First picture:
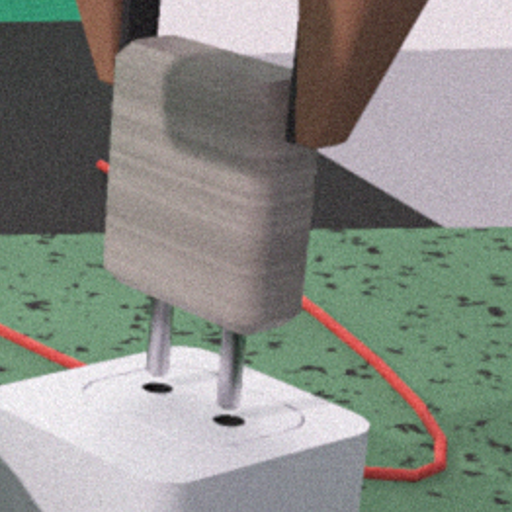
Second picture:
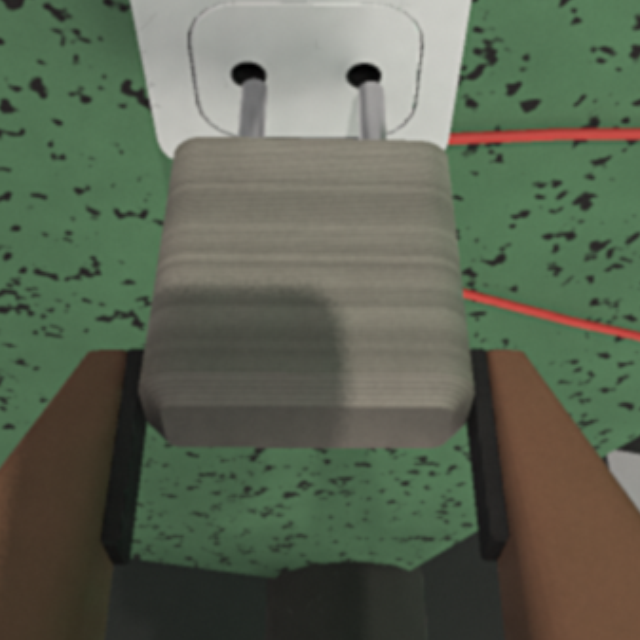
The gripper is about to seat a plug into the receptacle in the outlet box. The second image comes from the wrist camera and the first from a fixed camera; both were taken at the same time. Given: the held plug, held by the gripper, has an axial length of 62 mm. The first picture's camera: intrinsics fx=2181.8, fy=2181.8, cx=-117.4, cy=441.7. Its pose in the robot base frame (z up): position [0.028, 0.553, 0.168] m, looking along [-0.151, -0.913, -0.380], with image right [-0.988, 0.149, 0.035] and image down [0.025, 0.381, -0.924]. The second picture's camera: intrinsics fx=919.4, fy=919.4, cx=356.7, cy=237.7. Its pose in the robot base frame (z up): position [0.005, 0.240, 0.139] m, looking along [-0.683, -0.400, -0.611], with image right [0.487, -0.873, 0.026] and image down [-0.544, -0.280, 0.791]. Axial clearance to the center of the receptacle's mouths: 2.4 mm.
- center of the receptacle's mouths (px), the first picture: (192, 403)
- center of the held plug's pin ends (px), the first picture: (191, 389)
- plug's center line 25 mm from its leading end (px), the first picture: (202, 259)
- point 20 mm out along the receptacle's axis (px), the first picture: (202, 300)
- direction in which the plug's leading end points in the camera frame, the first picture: [-0.02, 0.92, 0.40]
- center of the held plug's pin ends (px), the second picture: (313, 88)
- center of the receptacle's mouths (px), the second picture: (306, 75)
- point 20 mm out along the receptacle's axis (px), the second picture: (305, 165)
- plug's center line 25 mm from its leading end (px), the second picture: (311, 202)
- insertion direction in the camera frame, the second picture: [-0.03, -0.79, 0.61]
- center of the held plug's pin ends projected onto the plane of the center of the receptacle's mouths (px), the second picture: (313, 78)
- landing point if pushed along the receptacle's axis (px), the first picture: (190, 401)
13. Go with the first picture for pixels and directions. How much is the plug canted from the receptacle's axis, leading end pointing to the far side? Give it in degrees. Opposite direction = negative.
1
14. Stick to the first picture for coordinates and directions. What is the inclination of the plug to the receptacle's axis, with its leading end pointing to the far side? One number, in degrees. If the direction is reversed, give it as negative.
1
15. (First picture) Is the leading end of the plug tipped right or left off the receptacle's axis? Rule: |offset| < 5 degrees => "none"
none
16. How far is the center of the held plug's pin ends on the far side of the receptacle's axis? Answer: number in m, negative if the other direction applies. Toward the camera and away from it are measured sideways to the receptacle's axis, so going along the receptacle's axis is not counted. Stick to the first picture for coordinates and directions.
0.0012
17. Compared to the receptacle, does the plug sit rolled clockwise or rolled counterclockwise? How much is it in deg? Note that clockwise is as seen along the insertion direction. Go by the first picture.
clockwise, 1 degree
